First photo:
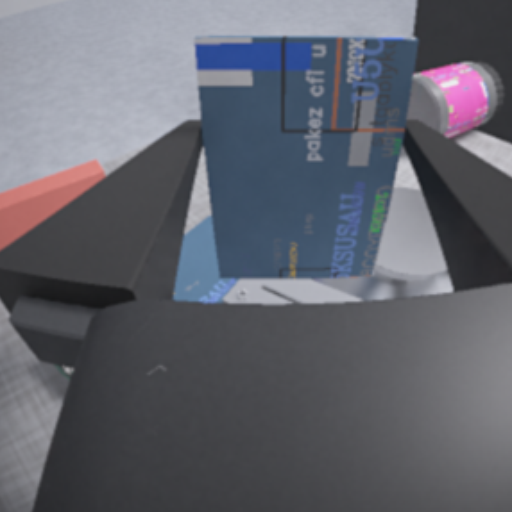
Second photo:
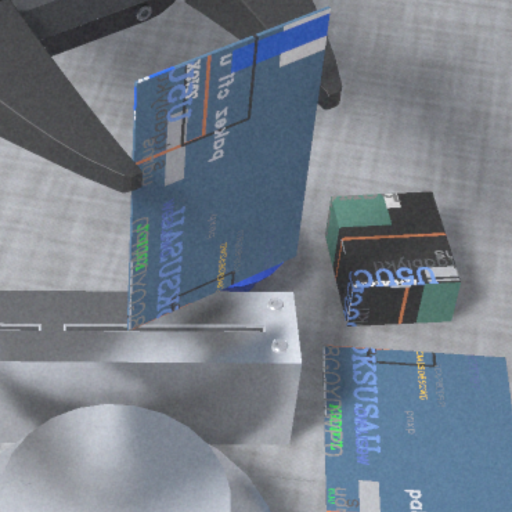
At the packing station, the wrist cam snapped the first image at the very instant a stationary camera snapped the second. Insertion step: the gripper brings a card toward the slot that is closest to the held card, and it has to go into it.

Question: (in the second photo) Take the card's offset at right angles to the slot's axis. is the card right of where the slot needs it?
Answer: yes
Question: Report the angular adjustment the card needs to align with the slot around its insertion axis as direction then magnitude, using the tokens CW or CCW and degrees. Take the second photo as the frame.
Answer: CW 31
